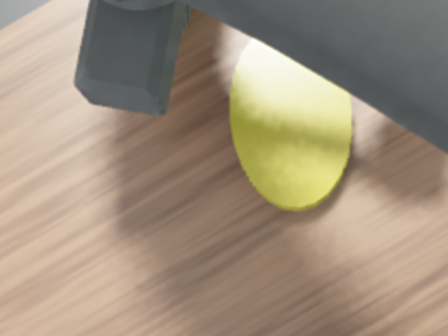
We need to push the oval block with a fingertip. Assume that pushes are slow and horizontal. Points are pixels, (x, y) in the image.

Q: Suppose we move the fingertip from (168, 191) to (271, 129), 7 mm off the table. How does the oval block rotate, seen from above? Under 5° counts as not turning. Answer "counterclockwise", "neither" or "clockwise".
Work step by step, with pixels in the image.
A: In the image, it goes mostly right.
The center of mass is at (291, 117).
The push's line passes through the center of mass.
Pushing right, through the center of mass, slides it with almost no turn.
Answer: neither
